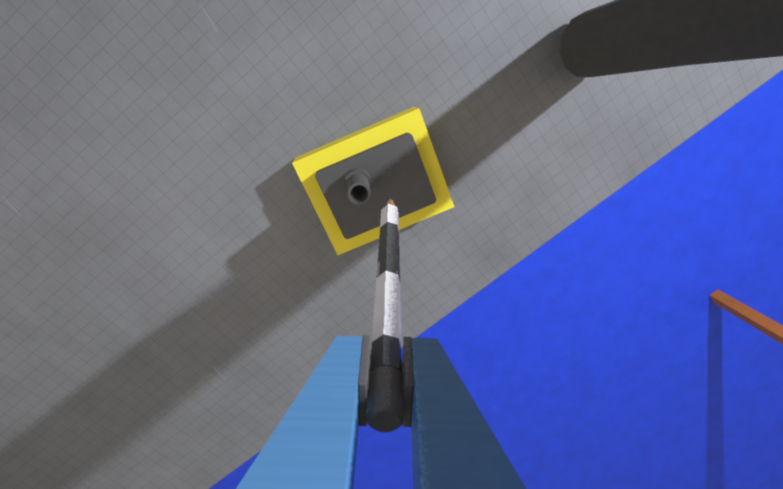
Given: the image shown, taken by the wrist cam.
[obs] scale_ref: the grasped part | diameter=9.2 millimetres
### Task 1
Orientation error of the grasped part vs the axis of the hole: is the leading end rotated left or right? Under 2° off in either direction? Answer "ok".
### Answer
right
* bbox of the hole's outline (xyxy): [350, 185, 368, 202]
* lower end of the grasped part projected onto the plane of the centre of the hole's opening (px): (384, 183)
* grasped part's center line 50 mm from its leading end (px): (389, 239)
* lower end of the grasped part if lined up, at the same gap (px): (361, 210)

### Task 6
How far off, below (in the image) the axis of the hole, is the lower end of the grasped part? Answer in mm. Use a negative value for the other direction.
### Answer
-6

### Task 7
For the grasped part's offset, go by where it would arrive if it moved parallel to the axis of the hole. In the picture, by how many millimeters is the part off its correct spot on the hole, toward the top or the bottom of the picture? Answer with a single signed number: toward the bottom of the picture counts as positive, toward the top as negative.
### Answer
-6 mm

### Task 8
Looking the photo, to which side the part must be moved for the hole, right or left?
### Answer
Left
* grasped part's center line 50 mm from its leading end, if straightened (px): (402, 228)
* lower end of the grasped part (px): (390, 198)
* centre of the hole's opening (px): (359, 193)

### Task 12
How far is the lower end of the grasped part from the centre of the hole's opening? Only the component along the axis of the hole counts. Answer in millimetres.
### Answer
Hard to tell when looking along the axis: about 32 to 60 mm. A look from the side would settle it.

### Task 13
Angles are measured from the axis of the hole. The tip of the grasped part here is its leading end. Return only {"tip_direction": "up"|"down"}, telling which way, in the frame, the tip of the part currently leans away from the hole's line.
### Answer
{"tip_direction": "up"}
